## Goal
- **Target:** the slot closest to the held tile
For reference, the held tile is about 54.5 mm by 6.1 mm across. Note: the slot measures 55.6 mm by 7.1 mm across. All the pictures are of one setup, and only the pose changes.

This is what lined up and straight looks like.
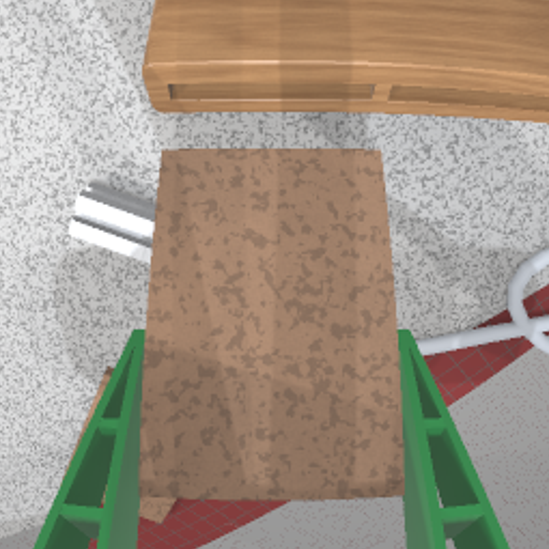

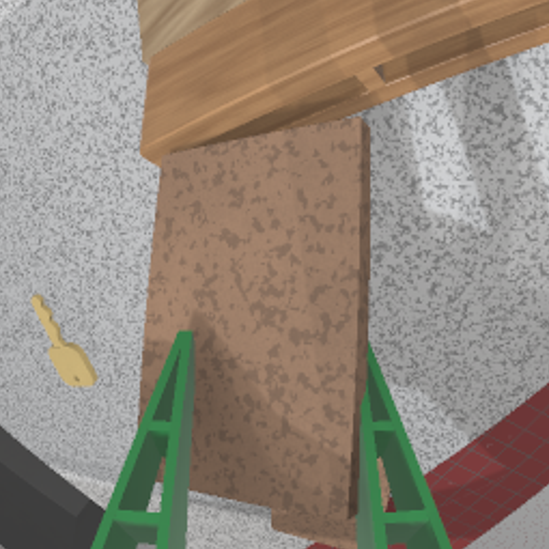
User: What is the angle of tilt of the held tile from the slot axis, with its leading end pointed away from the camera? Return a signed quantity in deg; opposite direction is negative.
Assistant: -11.2
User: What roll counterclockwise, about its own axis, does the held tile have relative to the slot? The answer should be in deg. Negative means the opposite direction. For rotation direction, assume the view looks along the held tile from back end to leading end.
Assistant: -3.8
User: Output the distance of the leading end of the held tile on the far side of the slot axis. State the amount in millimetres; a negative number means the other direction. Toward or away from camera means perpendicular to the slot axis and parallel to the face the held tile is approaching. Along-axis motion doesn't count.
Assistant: -4.1
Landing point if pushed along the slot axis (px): [256, 116]
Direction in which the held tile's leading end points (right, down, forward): [0.05, -0.97, 0.22]
